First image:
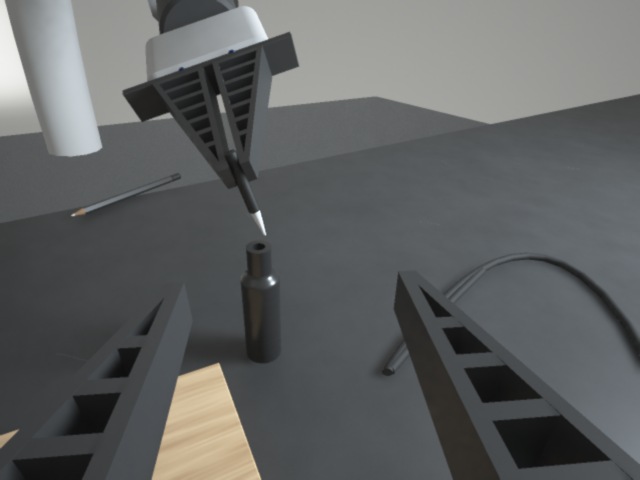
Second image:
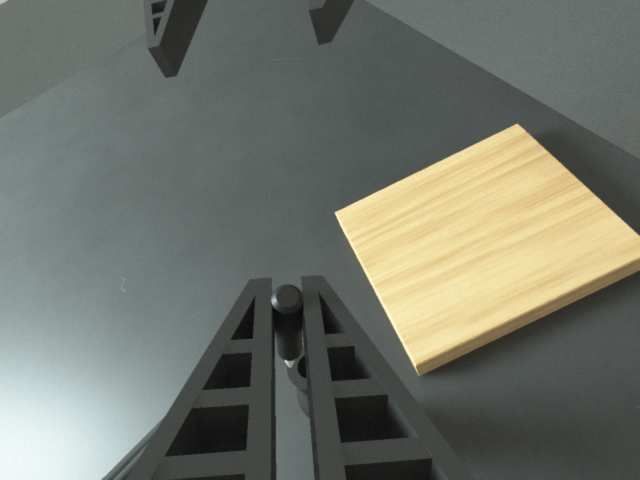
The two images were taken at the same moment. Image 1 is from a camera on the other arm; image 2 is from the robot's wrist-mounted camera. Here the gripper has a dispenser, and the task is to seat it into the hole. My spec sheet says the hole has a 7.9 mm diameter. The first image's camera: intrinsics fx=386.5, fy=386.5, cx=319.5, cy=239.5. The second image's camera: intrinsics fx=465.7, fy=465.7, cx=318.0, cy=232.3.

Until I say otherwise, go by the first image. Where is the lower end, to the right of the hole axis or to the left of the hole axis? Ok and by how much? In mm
3.9 mm right
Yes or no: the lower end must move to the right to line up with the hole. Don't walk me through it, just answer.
No
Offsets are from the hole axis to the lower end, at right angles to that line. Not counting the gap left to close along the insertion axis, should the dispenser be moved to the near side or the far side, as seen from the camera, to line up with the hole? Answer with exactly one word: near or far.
near
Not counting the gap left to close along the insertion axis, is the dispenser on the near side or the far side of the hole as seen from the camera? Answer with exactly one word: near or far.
far
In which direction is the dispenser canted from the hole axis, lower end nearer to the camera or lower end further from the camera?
Nearer
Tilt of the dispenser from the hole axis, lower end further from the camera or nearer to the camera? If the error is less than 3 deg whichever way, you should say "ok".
Nearer
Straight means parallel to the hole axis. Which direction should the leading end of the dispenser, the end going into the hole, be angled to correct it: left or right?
left
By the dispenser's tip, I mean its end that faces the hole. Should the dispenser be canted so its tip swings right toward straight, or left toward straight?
Left
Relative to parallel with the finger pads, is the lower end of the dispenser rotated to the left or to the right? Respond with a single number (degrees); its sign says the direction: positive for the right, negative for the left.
0
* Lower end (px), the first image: [265, 235]
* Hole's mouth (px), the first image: [258, 246]
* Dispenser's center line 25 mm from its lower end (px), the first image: [248, 196]
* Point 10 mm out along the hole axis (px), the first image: [257, 231]
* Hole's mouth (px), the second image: [309, 365]
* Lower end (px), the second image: [290, 365]
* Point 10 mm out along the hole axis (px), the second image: [298, 354]
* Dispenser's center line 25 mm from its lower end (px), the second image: [289, 338]
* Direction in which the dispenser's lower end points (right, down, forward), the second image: [-0.04, 0.52, 0.85]
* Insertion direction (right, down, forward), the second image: [0.29, 0.56, 0.78]
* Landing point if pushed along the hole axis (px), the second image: [297, 373]
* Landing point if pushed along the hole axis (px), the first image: [265, 244]
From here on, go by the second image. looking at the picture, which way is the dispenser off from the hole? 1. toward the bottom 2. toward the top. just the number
1
